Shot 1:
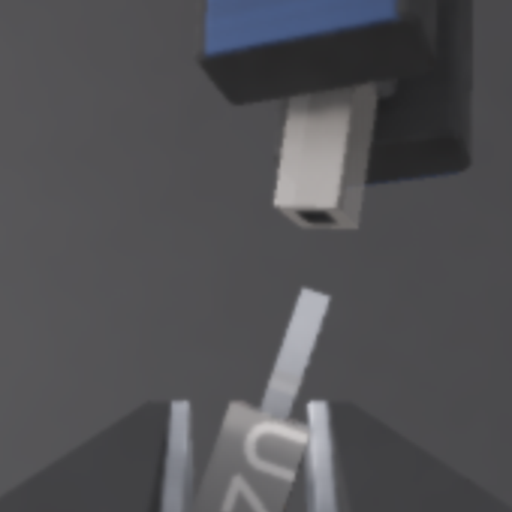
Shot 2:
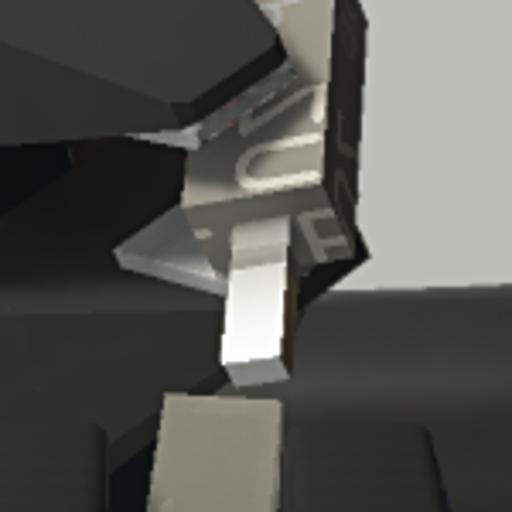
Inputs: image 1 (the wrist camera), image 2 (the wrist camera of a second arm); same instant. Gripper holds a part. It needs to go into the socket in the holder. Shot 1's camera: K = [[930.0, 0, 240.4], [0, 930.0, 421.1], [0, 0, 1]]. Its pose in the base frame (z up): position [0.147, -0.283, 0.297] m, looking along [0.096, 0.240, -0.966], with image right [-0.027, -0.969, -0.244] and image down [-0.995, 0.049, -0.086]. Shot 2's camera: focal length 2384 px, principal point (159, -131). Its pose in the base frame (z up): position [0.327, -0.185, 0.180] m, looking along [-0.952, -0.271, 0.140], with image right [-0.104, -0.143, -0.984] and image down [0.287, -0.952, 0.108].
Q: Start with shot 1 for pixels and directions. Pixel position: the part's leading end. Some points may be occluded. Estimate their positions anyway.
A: (316, 294)

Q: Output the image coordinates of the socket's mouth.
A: (316, 217)

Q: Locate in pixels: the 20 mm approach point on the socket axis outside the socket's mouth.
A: (288, 406)

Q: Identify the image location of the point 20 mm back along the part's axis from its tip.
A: (254, 471)

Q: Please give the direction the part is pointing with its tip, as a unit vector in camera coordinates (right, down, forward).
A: [0.33, -0.94, -0.06]

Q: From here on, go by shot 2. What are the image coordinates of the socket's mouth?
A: (223, 434)

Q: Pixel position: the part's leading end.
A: (256, 371)

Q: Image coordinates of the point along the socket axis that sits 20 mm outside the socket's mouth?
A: (244, 261)

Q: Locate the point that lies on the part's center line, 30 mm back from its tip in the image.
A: (280, 84)

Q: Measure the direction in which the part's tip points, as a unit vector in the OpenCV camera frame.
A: [-0.10, 0.63, -0.77]

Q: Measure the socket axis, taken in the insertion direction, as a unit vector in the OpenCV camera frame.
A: [-0.11, 0.46, -0.88]

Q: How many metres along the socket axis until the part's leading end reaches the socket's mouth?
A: 0.008 m

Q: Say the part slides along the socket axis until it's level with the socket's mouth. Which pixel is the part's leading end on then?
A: (249, 442)

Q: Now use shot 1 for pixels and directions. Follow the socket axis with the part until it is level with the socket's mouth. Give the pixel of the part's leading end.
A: (327, 222)

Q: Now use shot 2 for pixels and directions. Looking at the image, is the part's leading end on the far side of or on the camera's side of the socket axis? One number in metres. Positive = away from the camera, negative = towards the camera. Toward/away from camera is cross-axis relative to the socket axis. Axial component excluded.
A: 0.000

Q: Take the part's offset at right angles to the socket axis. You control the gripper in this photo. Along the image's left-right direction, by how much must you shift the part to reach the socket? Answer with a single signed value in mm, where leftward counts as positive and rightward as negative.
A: +2 mm

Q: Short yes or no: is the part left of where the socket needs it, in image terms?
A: No

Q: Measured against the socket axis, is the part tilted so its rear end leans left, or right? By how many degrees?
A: left, 1 degree

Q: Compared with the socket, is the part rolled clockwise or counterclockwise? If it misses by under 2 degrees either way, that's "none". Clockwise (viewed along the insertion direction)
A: clockwise

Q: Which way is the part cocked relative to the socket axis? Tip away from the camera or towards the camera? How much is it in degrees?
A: away, 12 degrees

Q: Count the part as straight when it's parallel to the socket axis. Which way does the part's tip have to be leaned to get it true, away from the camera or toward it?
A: Toward

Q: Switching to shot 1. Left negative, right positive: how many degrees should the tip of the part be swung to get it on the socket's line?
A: -11°
